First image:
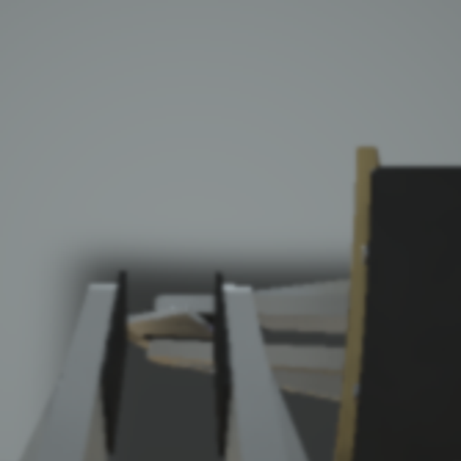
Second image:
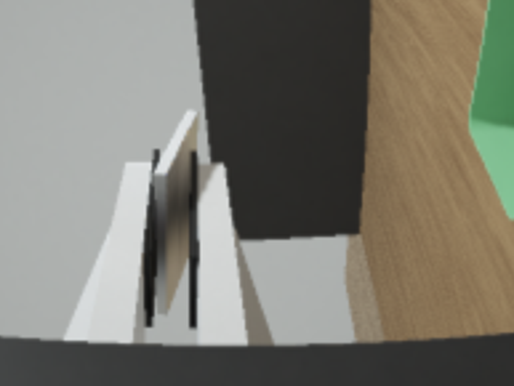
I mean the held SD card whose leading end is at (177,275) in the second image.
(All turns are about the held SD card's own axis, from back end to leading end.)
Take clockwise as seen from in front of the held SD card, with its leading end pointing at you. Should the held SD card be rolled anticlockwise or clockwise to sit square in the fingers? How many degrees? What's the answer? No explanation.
Clockwise, 13°
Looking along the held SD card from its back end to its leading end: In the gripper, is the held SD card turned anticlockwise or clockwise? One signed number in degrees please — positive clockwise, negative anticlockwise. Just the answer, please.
13
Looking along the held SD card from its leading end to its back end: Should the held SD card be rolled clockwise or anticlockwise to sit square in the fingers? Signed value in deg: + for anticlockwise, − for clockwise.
-13
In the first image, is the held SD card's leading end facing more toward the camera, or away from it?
Toward
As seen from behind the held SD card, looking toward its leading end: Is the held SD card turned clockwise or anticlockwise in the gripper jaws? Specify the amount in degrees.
Clockwise, 13°
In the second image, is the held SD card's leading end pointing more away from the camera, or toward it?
Away
